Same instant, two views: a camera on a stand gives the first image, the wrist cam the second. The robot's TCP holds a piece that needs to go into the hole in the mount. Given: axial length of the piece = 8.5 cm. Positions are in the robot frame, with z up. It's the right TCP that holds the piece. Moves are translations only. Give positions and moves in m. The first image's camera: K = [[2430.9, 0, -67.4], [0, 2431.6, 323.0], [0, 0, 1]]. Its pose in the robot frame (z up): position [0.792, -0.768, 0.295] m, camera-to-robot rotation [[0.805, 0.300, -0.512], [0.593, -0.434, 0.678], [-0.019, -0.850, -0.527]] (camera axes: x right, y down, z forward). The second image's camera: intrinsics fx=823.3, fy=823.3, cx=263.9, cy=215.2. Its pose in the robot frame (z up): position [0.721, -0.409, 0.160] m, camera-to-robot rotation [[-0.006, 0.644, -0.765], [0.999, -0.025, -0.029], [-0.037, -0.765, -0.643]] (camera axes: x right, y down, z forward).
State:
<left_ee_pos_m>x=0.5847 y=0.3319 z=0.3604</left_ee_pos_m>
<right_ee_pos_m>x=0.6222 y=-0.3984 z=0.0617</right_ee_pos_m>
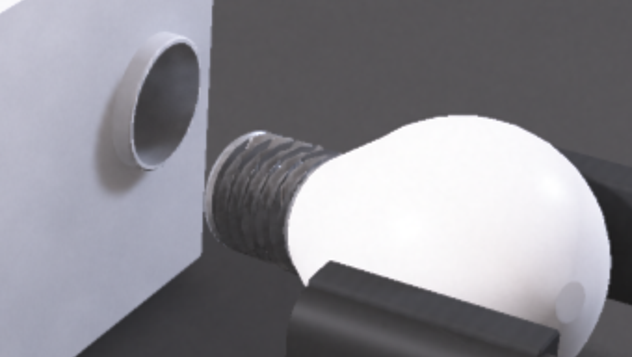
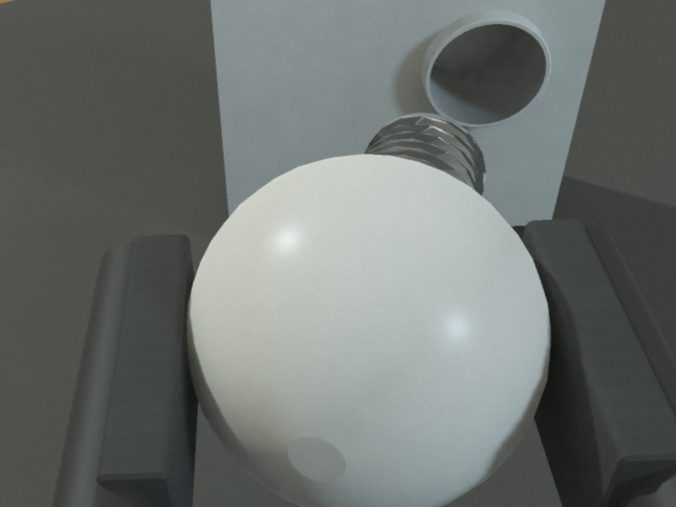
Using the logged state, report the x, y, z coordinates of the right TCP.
x=0.6222 y=-0.3984 z=0.0617
